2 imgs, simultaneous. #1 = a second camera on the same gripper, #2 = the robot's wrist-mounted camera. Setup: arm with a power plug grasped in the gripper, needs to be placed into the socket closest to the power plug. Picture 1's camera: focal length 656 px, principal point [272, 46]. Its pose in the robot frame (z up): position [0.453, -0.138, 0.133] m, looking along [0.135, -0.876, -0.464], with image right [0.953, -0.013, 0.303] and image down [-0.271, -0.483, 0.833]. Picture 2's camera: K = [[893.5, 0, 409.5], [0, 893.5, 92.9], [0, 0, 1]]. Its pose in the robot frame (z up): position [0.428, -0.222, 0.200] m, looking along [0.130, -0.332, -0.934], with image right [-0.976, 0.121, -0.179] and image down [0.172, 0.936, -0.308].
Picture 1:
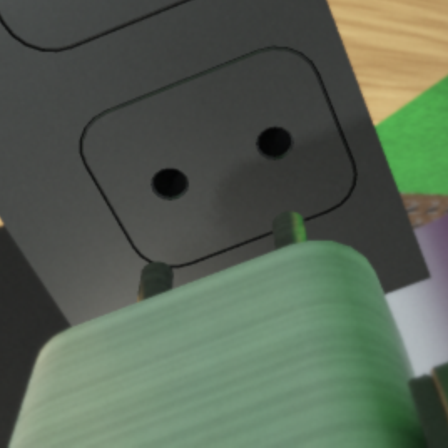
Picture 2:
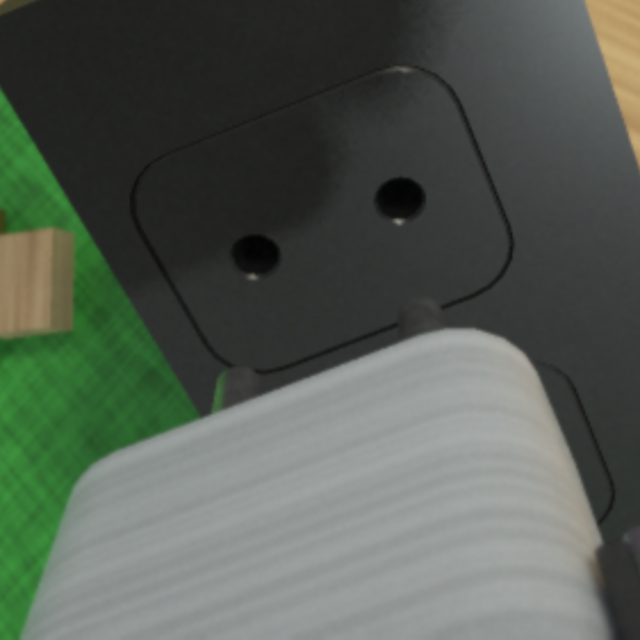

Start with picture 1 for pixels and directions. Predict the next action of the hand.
It's lined up and straight, so guide it straight in.
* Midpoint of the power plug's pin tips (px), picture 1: [222, 247]
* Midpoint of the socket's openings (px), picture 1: [222, 163]
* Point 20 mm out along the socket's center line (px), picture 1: [223, 238]
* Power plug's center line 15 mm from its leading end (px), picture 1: [223, 332]
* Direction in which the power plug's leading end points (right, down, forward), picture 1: [-0.08, -0.35, 0.93]
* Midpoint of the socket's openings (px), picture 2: [327, 229]
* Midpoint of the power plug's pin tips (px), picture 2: [329, 347]
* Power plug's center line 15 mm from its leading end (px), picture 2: [329, 459]
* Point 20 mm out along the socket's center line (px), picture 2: [326, 327]
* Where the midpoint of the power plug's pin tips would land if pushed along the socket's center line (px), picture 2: [329, 232]
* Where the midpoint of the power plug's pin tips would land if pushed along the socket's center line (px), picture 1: [220, 161]
